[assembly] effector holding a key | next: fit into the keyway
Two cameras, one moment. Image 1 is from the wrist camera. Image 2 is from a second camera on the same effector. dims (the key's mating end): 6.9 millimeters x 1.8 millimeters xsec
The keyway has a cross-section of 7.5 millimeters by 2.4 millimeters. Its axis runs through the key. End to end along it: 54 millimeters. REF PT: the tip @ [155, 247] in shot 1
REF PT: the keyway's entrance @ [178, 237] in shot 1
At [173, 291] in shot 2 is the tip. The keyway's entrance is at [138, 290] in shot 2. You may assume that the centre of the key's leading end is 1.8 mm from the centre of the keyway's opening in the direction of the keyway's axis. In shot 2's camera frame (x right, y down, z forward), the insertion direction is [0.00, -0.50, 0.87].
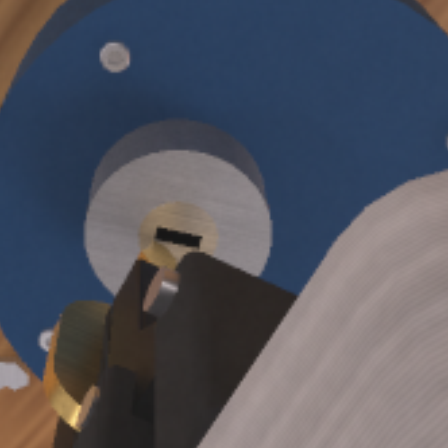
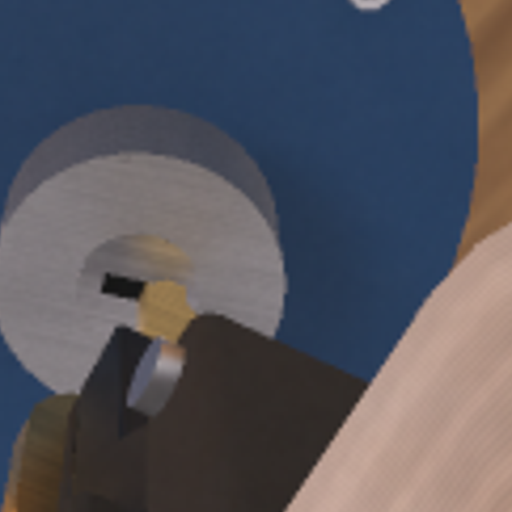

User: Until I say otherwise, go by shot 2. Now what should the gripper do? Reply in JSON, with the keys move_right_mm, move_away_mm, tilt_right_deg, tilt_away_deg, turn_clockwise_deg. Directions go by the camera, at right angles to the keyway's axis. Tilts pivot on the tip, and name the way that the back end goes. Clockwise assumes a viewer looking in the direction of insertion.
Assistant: {"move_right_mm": -3.7, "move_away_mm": 0.9, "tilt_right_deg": 0, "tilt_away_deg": -2, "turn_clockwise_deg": -13}
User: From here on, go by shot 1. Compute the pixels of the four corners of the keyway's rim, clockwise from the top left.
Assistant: [157, 226], [202, 236], [198, 249], [153, 239]
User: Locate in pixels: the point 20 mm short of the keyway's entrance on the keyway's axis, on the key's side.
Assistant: [178, 299]
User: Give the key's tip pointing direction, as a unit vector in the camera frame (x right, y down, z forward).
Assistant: [-0.01, -0.47, 0.88]
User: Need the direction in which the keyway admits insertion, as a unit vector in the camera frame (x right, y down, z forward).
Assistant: [0.00, -0.50, 0.87]
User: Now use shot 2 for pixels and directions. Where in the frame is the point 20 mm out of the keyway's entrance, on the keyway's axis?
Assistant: [133, 387]
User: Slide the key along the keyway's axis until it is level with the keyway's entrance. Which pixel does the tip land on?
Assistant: [173, 283]
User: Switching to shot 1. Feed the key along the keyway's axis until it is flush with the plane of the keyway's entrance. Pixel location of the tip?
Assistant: [155, 242]
